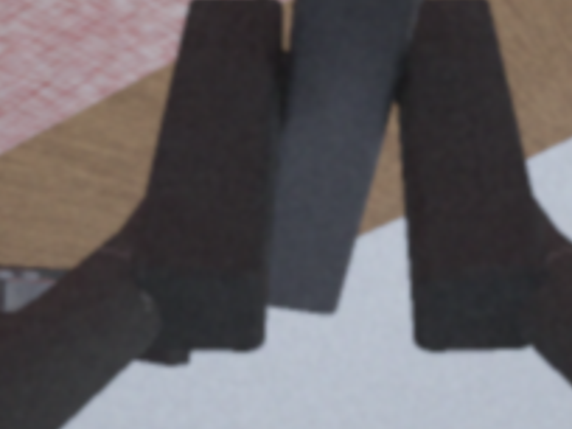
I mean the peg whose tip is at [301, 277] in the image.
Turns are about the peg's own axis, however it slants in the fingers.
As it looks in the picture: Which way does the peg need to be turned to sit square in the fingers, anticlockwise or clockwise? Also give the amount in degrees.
6° anticlockwise
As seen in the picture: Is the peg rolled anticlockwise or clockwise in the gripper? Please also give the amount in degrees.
6° clockwise
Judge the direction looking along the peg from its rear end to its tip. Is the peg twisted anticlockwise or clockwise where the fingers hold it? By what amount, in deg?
6° clockwise
